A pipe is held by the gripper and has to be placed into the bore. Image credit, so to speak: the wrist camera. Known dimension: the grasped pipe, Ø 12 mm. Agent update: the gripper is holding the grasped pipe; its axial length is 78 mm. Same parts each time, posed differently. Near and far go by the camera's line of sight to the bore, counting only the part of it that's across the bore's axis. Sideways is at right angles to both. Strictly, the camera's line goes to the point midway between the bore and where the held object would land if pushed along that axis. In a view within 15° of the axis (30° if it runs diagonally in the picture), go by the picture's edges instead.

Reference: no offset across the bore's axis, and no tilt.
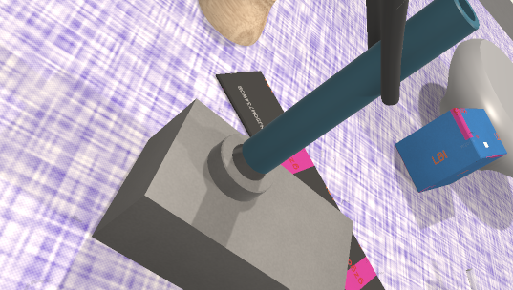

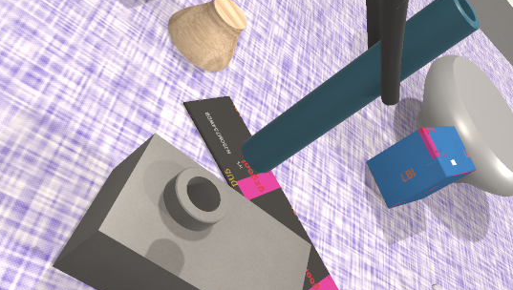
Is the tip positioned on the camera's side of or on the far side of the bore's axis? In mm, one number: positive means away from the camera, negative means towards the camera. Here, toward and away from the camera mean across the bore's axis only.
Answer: 0.2
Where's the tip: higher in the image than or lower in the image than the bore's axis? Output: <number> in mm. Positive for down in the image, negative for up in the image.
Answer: 0.1
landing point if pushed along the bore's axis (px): [204, 194]

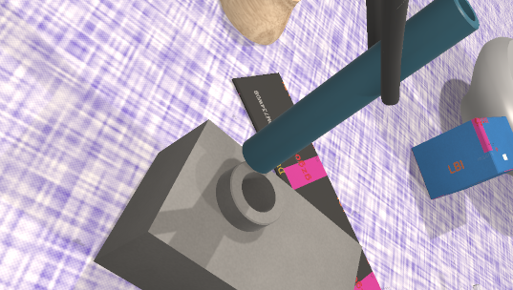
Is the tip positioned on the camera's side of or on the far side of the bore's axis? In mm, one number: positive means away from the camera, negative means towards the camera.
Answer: 6.3
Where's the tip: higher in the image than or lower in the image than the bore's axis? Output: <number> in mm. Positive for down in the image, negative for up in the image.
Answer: -9.8
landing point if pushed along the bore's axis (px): [256, 157]

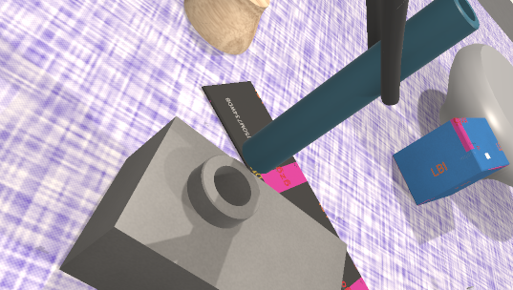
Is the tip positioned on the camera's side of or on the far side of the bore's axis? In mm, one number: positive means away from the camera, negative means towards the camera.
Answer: 14.5
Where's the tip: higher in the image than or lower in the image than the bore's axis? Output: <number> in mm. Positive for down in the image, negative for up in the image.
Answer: -2.9
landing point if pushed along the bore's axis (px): [253, 159]

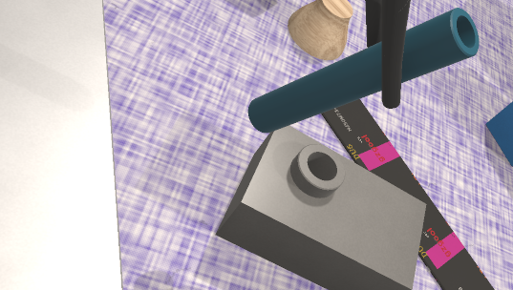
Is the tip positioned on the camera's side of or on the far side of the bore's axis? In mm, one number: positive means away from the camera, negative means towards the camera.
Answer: -20.6
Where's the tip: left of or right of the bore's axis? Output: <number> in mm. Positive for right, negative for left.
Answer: -27.4
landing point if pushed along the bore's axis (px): [237, 153]
